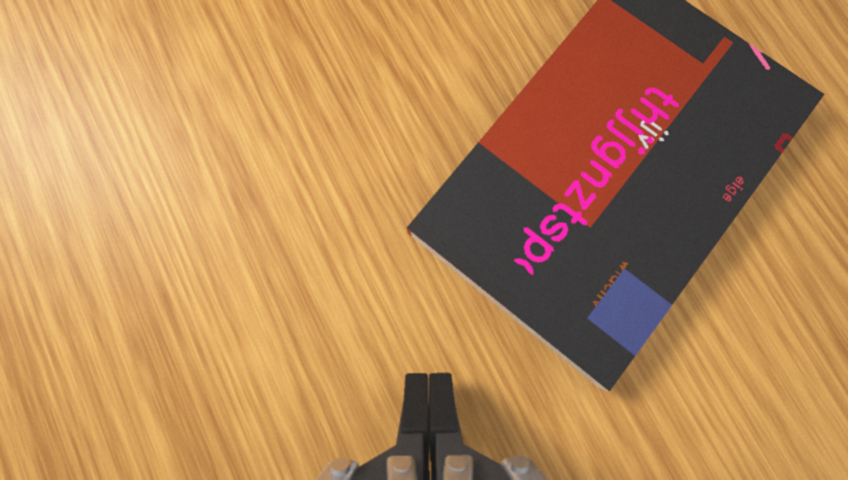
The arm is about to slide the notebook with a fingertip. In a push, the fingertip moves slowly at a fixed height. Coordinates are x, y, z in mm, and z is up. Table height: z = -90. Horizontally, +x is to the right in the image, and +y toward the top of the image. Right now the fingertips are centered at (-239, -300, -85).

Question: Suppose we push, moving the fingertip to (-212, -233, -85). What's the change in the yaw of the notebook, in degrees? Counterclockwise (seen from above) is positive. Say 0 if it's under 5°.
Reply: -13

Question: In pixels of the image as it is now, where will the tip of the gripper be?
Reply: (502, 210)

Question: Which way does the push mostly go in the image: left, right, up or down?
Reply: up

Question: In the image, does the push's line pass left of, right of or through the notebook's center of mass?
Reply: Left of it
